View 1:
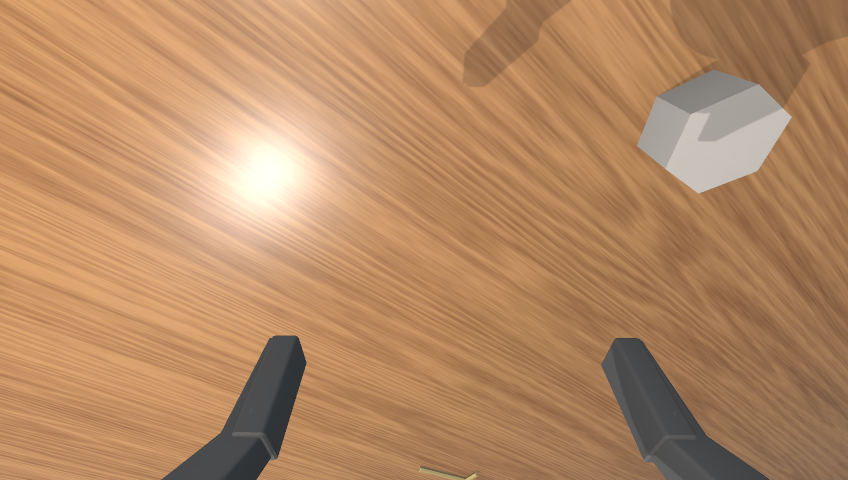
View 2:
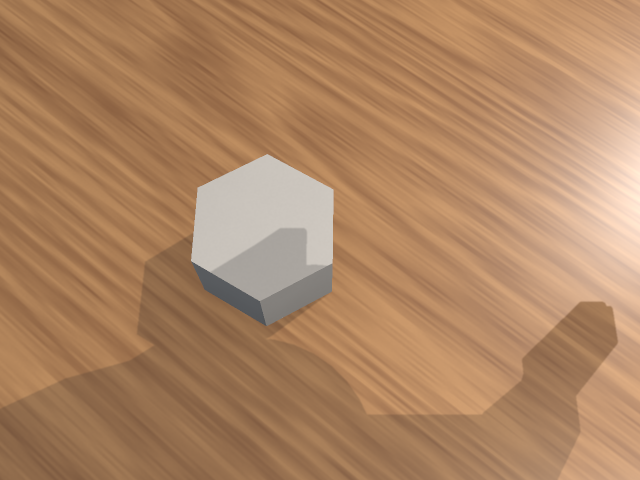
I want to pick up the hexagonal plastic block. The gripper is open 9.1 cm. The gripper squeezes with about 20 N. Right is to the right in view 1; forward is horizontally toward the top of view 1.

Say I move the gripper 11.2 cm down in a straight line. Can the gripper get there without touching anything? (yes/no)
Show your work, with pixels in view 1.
Path of the gripper's tip: (455, 350) to (441, 179)
Height above the table: 10.3 cm to -0.8 cm
After 10.4 cm, a finger hits the table at (342, 173).
Answer: no
